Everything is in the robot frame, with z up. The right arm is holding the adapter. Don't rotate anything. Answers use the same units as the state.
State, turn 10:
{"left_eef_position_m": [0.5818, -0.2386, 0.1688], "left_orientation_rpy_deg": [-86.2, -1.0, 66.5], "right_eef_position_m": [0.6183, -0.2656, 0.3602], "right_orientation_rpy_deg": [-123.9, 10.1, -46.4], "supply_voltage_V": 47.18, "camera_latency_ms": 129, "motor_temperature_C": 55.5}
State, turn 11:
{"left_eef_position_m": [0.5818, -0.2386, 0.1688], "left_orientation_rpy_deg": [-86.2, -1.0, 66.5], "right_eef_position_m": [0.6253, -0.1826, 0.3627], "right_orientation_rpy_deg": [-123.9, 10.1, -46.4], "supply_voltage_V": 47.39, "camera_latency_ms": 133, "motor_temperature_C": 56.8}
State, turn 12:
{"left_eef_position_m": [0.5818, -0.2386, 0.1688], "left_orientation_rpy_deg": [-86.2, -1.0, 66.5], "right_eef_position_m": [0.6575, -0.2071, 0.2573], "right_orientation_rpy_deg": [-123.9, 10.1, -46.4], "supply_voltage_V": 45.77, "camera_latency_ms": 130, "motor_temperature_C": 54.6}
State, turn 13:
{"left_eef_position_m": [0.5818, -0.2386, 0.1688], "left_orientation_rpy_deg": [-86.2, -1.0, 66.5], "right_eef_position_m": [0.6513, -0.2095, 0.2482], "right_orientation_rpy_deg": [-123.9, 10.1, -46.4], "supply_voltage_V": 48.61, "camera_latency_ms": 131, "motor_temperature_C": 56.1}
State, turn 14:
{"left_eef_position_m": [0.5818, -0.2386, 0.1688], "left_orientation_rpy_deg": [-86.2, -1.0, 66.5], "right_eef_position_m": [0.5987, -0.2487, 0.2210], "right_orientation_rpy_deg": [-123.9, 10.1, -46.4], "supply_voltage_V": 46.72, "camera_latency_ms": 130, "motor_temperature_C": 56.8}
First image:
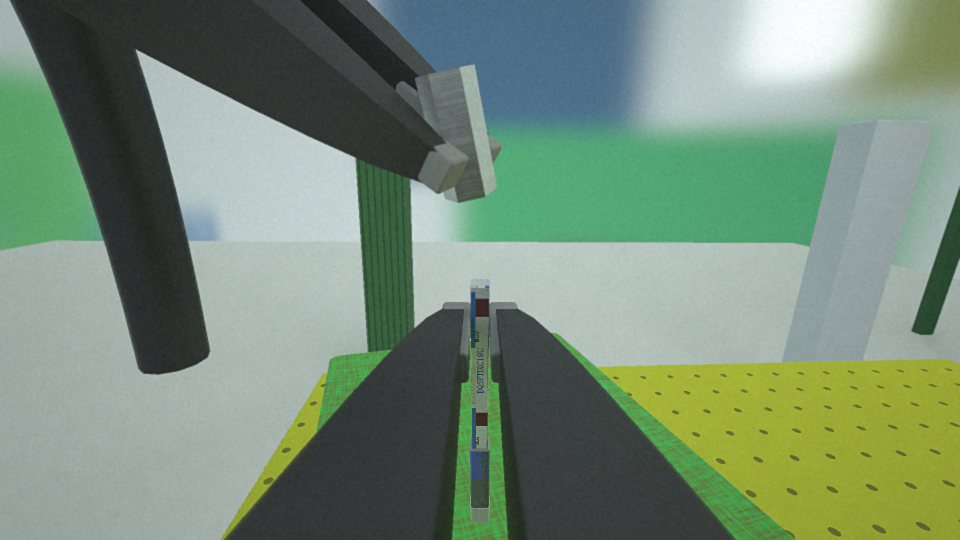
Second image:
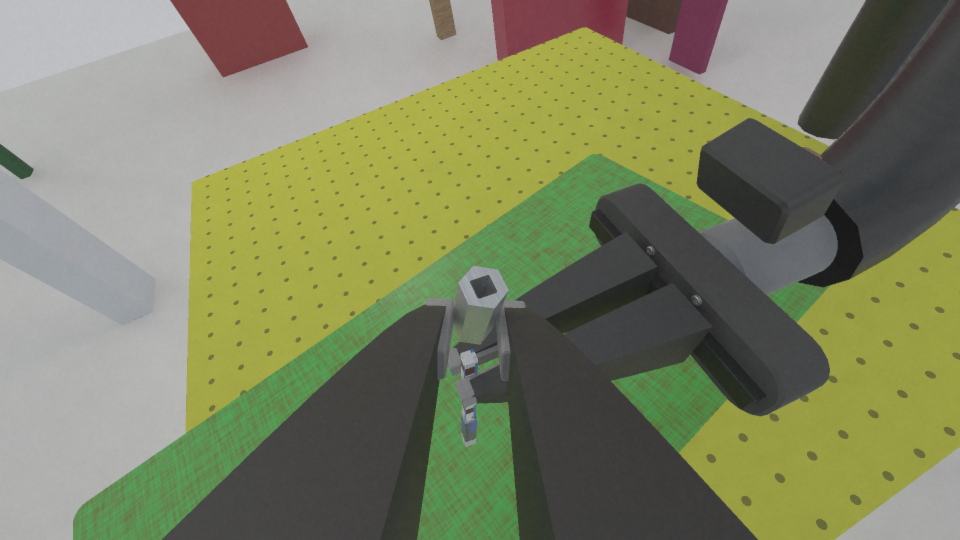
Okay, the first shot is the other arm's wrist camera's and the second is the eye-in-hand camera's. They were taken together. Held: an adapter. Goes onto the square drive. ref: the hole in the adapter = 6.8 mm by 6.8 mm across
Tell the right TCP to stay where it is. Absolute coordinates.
[0.5987, -0.2487, 0.2210]
